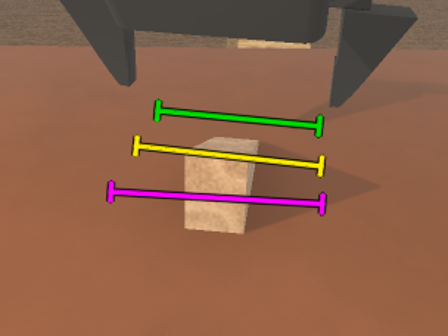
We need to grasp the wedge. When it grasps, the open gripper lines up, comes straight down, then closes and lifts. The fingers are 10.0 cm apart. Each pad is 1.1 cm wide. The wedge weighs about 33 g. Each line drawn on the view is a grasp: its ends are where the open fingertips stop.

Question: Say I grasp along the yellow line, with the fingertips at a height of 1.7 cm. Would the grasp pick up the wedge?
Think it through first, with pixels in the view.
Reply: Open fingertips: (136, 145) and (321, 166)
Way in: clear.
The fingers overlap it by 0.9 cm from their tips.
Width at the pads: 2.7 cm
Once gripped, the pads press on it head-on.
Weight: about 33 g
Center of mass: (224, 170), 1.1 cm horizontally from the middle of where it's gripped
The pads can hold that.
Answer: Yes
